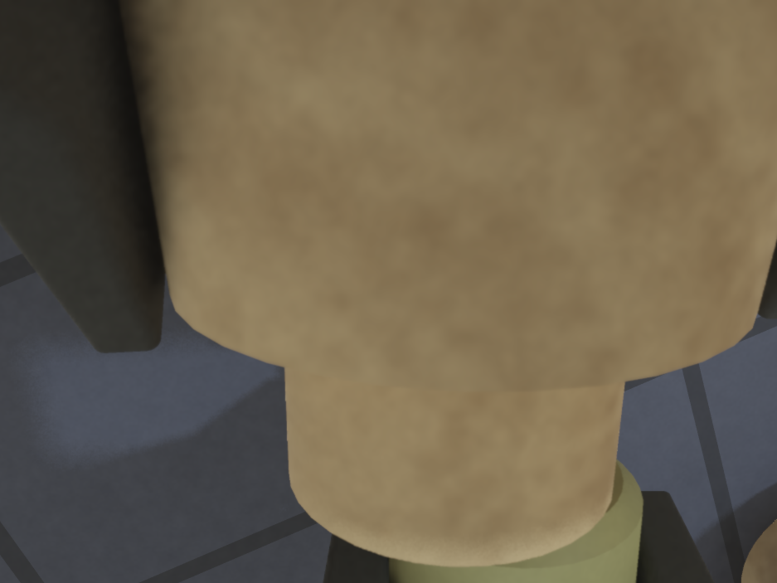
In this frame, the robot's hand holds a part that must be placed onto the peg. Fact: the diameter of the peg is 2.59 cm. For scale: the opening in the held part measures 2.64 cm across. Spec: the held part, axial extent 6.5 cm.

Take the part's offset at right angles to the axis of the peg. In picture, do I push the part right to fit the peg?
Yes
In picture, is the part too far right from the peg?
No
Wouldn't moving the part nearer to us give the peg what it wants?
No
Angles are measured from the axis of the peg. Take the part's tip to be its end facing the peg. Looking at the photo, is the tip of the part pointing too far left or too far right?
It's pointing too far left.
